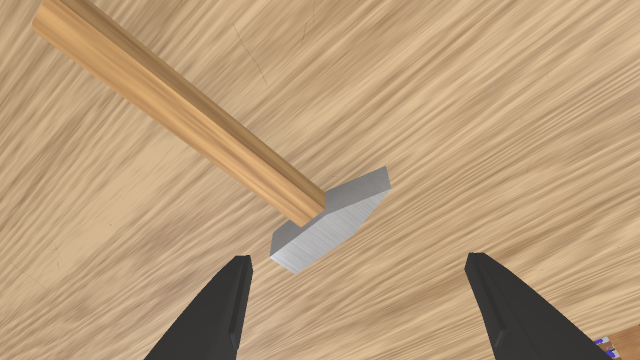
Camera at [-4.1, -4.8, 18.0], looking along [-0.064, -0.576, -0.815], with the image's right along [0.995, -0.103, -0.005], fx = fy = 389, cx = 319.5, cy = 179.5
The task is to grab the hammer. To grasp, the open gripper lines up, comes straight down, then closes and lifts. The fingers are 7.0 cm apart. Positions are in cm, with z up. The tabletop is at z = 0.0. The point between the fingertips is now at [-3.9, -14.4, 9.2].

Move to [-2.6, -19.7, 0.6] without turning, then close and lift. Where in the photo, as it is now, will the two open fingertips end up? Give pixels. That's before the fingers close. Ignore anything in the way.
[313, 214] and [433, 212]

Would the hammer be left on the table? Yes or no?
Yes
